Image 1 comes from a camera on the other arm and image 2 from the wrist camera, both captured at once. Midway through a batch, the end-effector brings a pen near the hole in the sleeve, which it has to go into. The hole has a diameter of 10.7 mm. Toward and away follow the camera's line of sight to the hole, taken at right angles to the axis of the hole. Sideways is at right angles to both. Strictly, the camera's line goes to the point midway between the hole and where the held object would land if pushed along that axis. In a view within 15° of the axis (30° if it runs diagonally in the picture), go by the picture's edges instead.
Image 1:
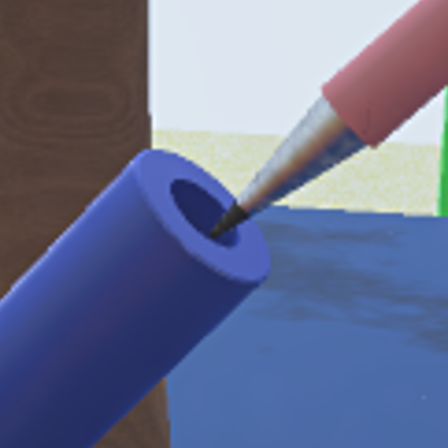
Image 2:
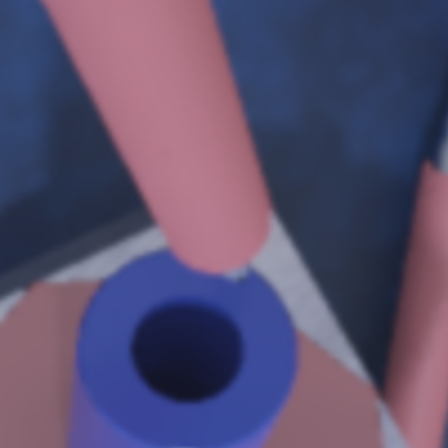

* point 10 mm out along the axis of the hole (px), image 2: (196, 320)
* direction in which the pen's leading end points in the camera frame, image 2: [0.29, 0.20, 0.94]
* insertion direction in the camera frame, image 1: [-0.59, 0.67, 0.45]
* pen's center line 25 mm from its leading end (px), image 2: (211, 206)
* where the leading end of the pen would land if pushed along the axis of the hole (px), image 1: (200, 247)
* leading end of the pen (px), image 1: (211, 236)
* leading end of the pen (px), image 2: (240, 278)
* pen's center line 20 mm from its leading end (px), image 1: (343, 121)
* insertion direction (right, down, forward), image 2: [0.09, 0.26, 0.96]

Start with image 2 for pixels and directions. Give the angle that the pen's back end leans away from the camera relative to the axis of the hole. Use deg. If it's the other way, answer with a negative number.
-7

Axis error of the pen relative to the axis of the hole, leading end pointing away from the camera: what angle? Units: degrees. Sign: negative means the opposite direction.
+7
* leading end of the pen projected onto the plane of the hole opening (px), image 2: (238, 283)

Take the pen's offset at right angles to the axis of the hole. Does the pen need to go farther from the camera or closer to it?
Closer to the camera, by 8 mm.

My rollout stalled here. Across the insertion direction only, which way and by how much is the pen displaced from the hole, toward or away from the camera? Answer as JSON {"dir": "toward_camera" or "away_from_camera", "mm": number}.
{"dir": "away_from_camera", "mm": 8}
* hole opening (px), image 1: (205, 213)
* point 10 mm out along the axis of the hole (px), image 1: (260, 157)

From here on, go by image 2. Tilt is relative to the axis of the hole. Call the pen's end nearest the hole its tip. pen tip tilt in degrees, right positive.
10

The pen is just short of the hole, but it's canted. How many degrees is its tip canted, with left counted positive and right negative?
-10°
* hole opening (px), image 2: (187, 349)

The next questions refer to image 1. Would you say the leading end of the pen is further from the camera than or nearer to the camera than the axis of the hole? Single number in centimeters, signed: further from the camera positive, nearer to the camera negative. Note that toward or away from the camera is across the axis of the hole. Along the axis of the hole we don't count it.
-0.8

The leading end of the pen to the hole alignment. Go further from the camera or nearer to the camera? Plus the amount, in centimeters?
0.8 cm further
